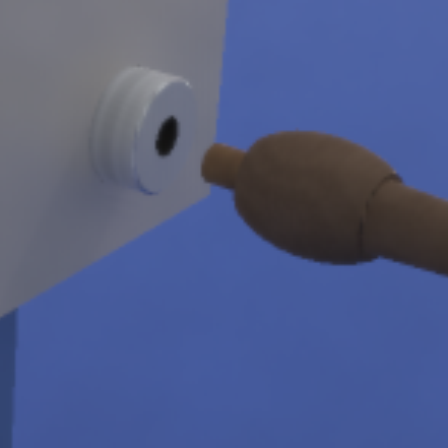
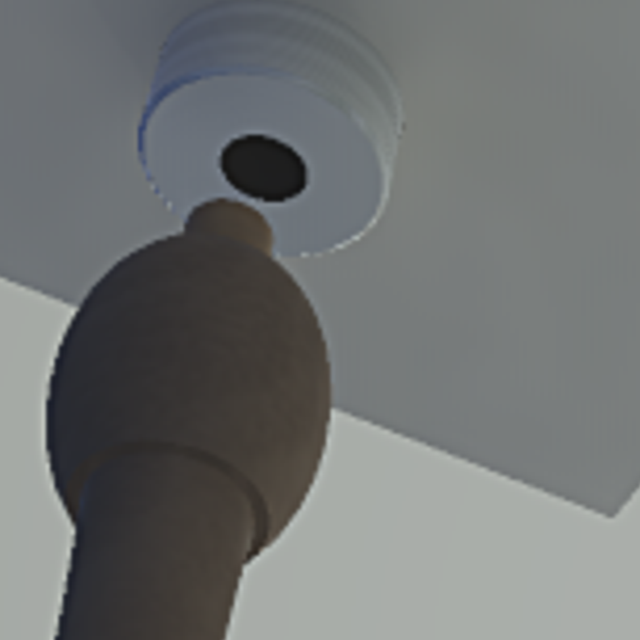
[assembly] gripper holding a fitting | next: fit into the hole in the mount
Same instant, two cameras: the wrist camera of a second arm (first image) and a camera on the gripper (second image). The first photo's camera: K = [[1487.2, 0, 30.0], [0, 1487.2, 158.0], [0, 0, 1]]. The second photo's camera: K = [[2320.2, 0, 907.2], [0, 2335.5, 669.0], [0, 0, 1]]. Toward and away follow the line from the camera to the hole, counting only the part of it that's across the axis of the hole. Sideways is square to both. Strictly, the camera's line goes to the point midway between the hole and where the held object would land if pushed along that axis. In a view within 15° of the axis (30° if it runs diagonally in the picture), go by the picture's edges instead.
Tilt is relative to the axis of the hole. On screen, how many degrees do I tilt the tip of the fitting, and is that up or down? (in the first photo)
2°, down
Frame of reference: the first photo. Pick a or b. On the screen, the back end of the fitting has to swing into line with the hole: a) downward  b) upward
b
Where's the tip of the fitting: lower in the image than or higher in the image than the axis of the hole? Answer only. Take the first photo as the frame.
Lower
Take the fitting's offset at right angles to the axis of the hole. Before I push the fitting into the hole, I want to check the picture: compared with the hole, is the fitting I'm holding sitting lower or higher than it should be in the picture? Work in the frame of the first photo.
lower
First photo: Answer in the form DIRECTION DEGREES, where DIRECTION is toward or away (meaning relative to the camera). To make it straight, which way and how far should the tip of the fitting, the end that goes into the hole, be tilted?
toward 5
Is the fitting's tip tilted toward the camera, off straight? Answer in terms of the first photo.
No.
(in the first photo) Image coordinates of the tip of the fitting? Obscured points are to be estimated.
[212, 162]
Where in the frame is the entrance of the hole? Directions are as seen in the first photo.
[167, 136]
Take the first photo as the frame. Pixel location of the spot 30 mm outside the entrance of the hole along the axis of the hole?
[394, 201]
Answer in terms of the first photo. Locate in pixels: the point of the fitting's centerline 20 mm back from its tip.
[359, 210]
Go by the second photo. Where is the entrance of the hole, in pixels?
[264, 168]
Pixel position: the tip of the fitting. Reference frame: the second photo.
[230, 231]
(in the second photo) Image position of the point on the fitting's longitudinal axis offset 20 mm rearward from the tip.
[176, 473]
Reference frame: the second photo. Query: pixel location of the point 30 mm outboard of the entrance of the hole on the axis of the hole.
[169, 551]
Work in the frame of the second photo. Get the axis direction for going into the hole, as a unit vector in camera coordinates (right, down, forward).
[0.00, -0.80, 0.60]
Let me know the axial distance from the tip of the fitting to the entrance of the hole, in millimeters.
7.1
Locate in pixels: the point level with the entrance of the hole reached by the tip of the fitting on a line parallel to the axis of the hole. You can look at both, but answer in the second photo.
[250, 150]
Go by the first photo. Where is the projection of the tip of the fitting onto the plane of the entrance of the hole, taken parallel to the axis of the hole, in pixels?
[162, 147]
